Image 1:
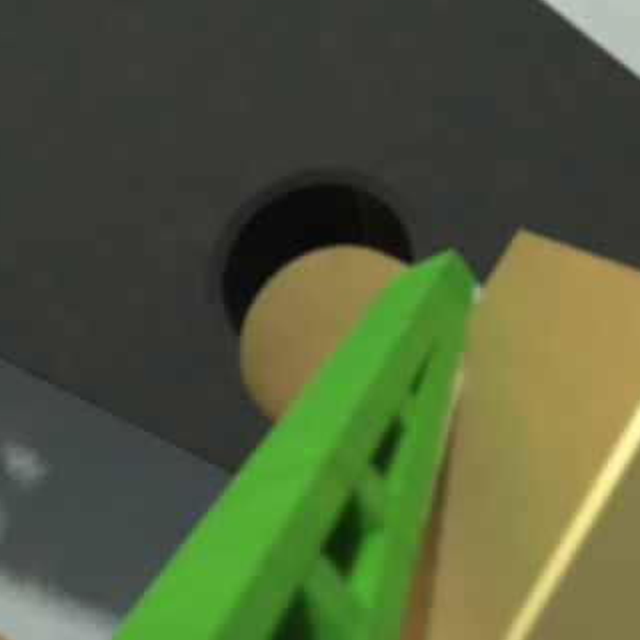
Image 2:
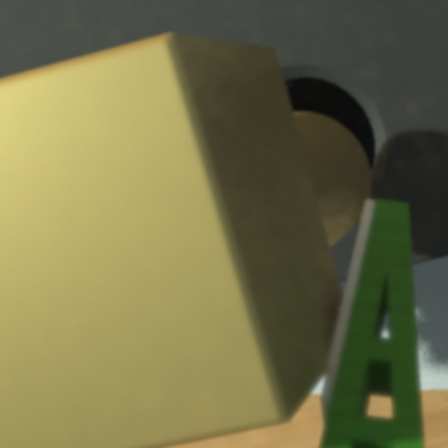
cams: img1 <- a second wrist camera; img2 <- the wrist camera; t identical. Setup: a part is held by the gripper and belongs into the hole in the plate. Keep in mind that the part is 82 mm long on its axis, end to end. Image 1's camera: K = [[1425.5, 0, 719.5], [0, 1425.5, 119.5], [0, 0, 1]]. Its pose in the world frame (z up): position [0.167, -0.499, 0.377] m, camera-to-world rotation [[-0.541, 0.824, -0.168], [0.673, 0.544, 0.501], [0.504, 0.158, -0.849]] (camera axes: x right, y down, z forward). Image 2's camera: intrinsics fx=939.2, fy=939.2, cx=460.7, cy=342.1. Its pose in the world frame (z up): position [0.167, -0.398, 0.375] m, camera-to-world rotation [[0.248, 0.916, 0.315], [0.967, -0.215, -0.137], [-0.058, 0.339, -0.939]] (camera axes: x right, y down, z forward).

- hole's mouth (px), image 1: (324, 279)
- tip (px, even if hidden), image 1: (333, 338)
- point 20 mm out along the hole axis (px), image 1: (376, 328)
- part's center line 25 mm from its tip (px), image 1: (417, 394)
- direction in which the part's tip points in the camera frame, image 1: [-0.54, -0.08, 0.83]
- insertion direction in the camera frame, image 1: [-0.50, -0.16, 0.85]
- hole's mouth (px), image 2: (308, 146)
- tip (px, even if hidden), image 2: (308, 179)
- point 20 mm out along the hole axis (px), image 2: (280, 165)
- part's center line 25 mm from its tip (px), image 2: (263, 197)
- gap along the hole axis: 9.9 mm
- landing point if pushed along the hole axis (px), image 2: (320, 169)
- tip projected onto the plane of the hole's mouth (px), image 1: (309, 313)
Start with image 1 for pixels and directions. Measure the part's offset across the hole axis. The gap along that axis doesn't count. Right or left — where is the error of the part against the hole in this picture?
Left
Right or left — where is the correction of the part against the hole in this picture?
Right
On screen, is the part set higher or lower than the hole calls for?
lower
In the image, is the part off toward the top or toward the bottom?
Bottom
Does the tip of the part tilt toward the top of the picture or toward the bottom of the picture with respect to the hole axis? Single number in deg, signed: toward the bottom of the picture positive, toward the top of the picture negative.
4
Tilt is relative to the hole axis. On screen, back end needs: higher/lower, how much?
Lower, 4°
